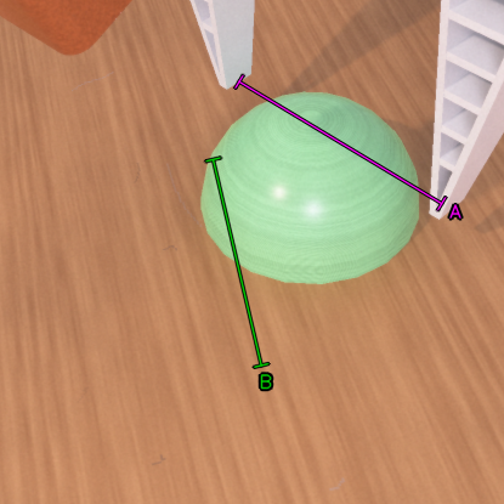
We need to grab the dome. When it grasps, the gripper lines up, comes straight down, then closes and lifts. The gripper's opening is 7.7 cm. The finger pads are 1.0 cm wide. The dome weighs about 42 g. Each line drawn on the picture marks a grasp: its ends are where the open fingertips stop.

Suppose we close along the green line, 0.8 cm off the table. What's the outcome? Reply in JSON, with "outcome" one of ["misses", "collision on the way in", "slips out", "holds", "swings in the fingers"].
{"outcome": "collision on the way in"}
